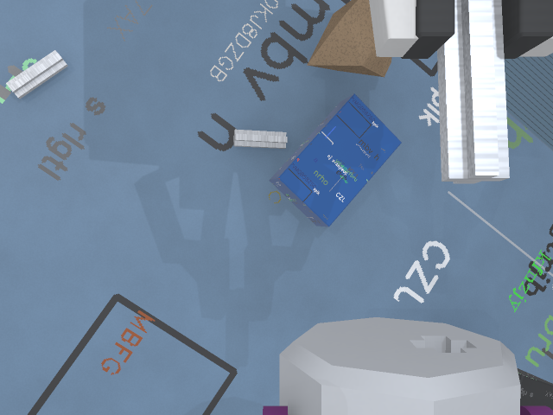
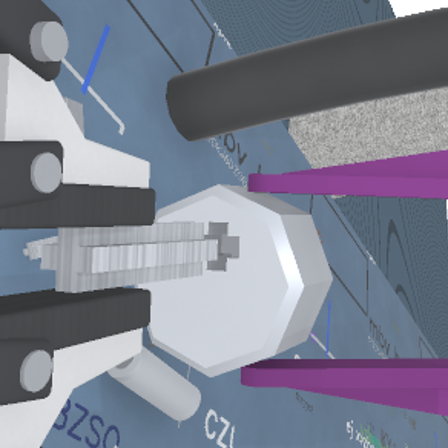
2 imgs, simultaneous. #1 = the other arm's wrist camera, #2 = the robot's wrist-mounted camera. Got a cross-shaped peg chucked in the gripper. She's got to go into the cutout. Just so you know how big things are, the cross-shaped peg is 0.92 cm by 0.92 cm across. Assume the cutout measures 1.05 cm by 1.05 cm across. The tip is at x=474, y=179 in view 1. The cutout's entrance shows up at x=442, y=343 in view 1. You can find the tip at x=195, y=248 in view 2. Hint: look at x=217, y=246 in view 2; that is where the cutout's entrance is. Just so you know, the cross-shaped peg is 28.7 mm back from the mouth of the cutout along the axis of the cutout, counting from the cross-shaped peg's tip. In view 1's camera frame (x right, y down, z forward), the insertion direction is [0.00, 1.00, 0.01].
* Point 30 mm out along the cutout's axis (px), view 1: x=443, y=174
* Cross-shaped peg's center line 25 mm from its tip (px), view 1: x=468, y=24
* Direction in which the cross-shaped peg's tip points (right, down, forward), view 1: [0.01, 1.00, -0.08]
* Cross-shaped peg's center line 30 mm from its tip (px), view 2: x=67, y=258
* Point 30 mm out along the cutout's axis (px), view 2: x=137, y=253
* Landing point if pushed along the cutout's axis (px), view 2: x=262, y=242
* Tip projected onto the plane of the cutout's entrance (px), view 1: x=473, y=363
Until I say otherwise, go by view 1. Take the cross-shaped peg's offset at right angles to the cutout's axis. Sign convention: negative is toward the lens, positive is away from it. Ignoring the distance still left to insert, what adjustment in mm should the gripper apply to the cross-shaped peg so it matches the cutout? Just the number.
9.6
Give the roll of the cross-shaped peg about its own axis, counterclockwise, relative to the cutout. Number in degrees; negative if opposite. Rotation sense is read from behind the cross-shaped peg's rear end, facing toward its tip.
0
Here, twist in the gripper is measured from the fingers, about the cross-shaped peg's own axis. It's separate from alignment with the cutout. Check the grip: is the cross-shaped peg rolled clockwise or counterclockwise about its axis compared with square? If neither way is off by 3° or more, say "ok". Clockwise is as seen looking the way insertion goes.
ok
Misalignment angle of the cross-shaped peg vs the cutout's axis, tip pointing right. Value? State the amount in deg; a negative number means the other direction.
2
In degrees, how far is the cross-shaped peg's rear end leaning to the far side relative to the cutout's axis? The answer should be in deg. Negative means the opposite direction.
5
